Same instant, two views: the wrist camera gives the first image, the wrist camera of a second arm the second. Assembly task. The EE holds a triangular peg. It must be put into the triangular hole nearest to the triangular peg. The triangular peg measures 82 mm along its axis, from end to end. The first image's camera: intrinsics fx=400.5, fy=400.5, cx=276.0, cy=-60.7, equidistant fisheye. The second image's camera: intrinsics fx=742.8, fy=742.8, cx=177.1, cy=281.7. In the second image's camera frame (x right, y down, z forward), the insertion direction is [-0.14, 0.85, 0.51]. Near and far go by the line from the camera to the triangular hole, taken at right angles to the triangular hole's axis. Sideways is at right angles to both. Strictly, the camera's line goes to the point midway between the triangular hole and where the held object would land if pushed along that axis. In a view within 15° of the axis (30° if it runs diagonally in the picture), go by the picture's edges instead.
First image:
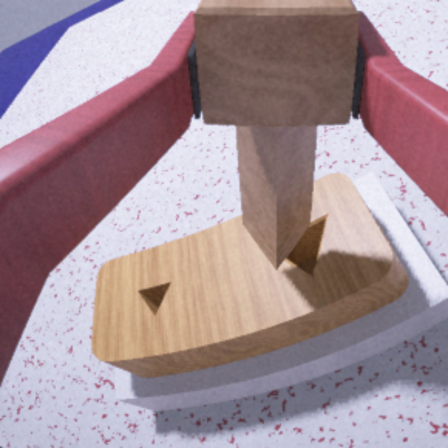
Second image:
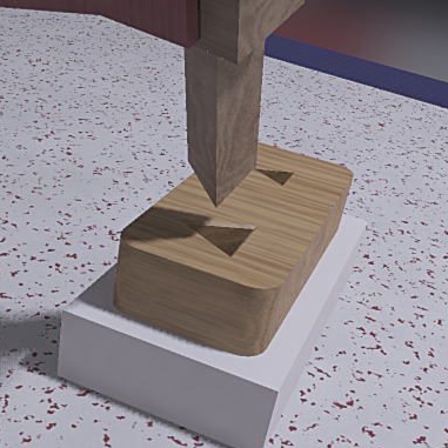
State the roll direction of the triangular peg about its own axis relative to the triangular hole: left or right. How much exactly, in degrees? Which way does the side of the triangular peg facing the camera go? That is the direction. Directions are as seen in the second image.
13 deg left
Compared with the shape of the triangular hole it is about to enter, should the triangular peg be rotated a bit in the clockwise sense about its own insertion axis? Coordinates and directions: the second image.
No
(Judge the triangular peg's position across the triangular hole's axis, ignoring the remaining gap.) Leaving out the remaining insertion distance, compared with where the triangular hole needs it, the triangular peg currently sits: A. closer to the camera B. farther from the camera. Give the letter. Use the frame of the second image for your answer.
B
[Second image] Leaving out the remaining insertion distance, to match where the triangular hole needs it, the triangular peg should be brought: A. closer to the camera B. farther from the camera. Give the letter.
A
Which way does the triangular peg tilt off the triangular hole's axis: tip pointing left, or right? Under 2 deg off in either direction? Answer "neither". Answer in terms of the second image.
Right
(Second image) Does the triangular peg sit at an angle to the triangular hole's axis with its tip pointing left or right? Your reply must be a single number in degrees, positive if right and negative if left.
+7
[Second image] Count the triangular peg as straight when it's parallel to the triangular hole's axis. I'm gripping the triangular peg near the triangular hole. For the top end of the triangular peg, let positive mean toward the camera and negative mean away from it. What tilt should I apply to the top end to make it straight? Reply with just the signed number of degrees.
-25
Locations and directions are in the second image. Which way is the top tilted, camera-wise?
Toward the camera.
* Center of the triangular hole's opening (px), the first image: (300, 245)
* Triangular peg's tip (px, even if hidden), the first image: (276, 240)
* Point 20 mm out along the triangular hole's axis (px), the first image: (274, 219)
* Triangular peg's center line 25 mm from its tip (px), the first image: (276, 188)
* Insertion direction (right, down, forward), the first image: [0.42, 0.86, 0.27]
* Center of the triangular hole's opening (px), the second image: (222, 233)
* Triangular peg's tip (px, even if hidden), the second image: (219, 179)
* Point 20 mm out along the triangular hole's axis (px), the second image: (234, 173)
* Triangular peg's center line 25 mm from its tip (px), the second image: (220, 116)
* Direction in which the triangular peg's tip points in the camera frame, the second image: [0.04, 0.58, 0.81]
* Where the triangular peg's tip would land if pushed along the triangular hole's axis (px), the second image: (211, 225)
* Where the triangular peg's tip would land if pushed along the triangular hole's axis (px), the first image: (297, 259)
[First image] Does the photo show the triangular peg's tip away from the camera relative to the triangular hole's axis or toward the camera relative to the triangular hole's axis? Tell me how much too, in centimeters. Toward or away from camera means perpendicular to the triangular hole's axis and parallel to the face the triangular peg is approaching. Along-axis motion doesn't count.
0.36 cm toward
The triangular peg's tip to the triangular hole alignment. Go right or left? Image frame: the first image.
Right
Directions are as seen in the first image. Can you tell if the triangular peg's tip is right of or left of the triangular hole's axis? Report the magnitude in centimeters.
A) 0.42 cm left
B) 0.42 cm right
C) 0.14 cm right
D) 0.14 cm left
A
